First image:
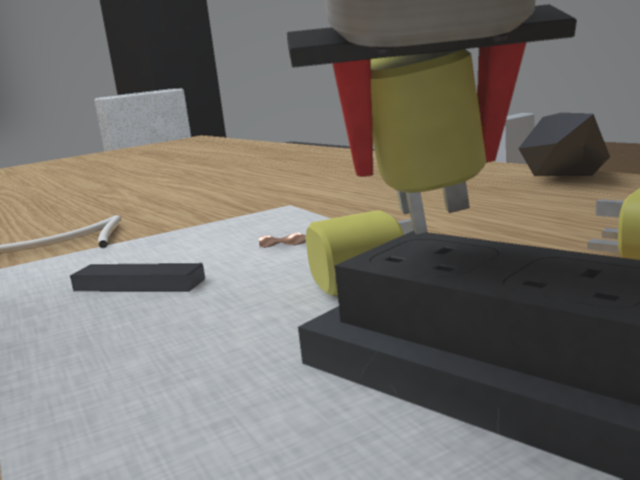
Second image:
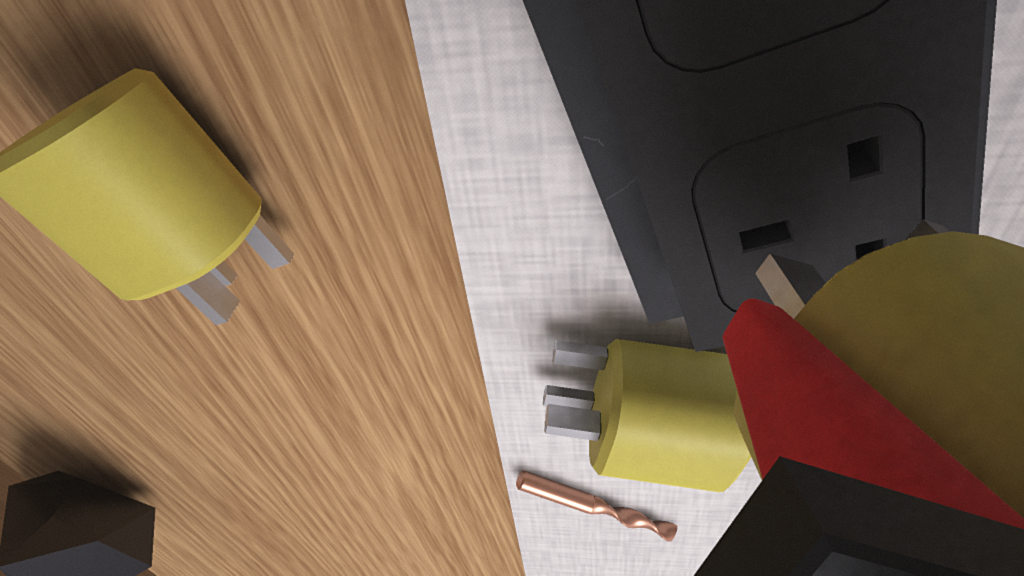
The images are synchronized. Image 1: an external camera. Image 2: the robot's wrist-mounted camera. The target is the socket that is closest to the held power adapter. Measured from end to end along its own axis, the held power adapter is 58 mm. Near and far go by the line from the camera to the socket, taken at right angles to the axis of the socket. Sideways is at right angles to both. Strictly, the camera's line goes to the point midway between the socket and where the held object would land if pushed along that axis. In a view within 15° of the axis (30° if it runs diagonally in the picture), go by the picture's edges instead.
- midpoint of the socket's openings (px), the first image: (433, 256)
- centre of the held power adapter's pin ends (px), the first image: (438, 214)
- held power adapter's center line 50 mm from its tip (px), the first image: (415, 80)
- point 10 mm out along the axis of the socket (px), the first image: (431, 230)
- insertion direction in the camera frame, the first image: [0.10, 0.96, 0.27]
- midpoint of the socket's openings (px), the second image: (809, 225)
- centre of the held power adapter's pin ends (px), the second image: (821, 277)
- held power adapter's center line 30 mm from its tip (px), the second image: (935, 429)
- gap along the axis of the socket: 16 mm
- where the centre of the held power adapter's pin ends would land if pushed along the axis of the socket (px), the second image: (796, 220)
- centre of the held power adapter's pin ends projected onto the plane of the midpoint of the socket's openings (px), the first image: (440, 255)

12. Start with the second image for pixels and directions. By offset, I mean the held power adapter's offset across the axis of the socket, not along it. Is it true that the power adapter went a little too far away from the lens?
No

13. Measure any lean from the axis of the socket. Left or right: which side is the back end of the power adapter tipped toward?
Right

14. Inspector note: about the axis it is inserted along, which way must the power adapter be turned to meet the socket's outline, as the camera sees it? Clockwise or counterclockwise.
counterclockwise

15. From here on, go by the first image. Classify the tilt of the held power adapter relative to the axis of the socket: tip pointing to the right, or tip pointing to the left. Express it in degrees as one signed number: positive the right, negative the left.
+6
